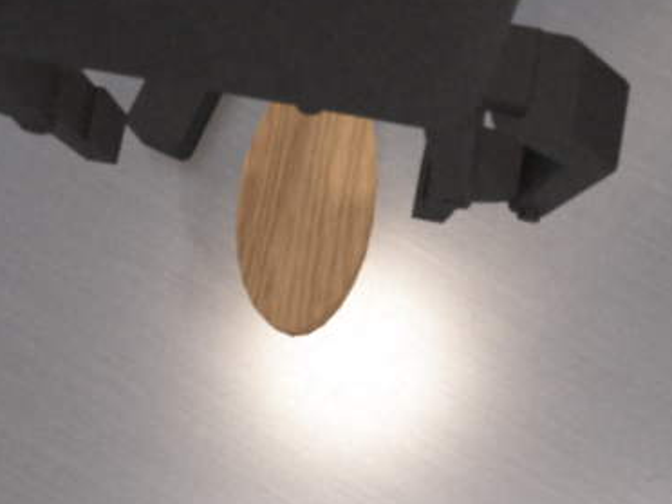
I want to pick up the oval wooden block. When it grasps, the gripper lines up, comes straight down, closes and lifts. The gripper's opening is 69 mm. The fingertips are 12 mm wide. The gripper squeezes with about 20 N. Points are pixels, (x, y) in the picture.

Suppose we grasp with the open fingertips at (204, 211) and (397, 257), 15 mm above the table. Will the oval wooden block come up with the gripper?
Yes.
